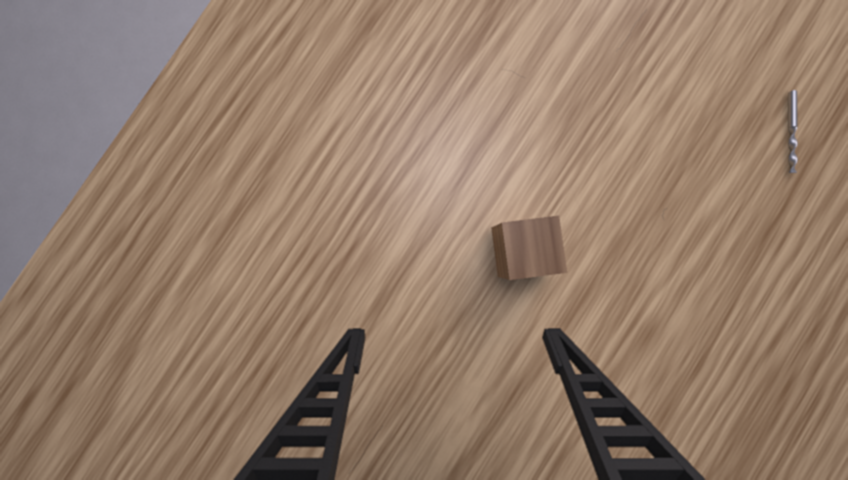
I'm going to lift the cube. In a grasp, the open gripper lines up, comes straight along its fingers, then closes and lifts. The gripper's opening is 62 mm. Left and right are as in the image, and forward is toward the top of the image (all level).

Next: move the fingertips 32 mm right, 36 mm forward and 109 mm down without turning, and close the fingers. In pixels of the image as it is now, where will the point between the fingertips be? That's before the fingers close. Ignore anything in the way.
(488, 242)

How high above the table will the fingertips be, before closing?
8 mm

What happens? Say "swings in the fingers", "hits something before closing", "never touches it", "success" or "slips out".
hits something before closing
